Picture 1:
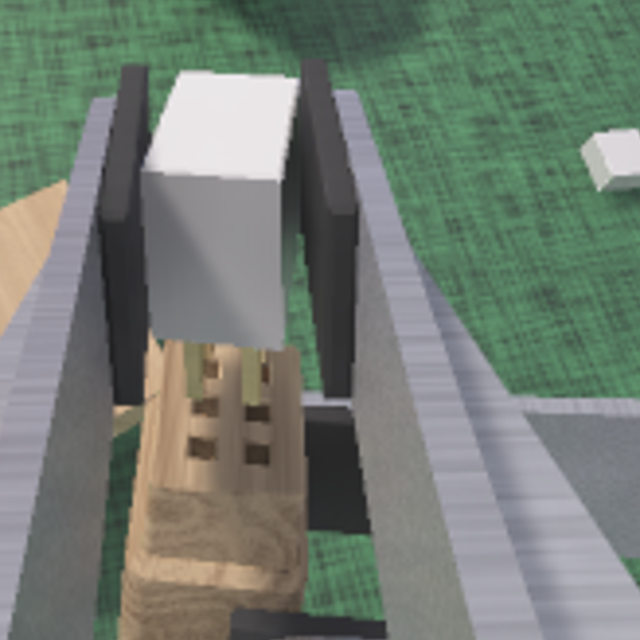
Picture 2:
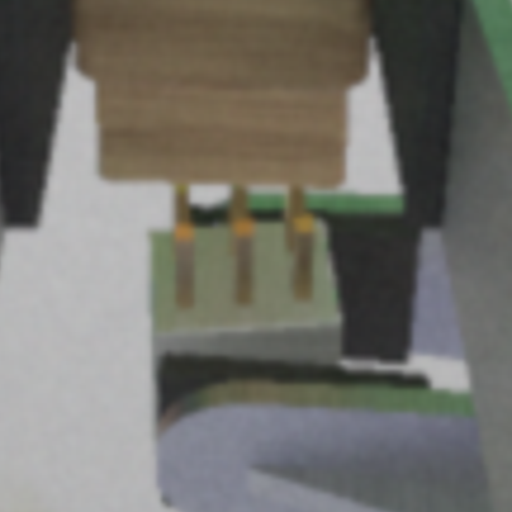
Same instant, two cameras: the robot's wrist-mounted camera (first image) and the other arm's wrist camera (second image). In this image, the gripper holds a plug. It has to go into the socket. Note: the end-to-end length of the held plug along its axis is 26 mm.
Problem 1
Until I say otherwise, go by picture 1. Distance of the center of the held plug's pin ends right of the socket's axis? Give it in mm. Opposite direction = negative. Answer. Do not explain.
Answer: -0.6

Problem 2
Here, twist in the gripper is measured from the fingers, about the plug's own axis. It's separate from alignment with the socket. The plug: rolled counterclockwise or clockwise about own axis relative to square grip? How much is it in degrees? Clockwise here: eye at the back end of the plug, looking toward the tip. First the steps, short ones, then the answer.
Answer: Across its tip, its midline runs from (197, 351) to (267, 358)
Square in the fingers, that would run from (197, 355) to (267, 353)
So it's rolled about 10° clockwise
Answer: clockwise, 10 deg

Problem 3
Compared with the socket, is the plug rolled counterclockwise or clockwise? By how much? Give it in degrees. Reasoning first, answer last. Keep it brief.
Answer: Across its tip, its midline runs from (197, 351) to (267, 358)
Matched to the socket, that would run from (197, 354) to (267, 354)
So it's rolled about 7° clockwise
Answer: clockwise, 7 deg

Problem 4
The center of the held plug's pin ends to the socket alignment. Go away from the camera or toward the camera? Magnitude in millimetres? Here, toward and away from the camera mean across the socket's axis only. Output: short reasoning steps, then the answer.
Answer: Picture 1: tip at (232, 354), socket at (231, 407)
Picture 2: tip at (241, 204), socket at (224, 129)
Let g be the gap along the axis, d the offset away from picture 1's camera, and s the offset to the right in picture 1
s ≈ -0.6 mm
In picture 1 it looks 4.5 mm out along the axis: 0.7 g + 0.71 d = 4.5
In picture 2 it looks 1.5 mm across the axis (right is positive): -1.0 d + 0.03 s = 1.5
Solving: g = 8.0 mm, d = -1.5 mm
Answer: away, 1.5 mm

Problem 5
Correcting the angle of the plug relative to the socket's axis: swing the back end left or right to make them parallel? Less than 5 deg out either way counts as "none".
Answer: right

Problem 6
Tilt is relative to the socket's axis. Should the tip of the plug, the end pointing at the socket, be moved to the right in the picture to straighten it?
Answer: No
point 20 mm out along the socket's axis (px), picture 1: (253, 241)
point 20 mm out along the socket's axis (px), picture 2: (223, 321)
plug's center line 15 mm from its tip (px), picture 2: (240, 325)
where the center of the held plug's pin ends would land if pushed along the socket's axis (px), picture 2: (242, 125)
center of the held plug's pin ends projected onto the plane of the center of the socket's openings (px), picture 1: (223, 418)

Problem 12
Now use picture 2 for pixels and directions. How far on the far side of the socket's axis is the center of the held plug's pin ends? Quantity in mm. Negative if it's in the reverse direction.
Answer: +0.6
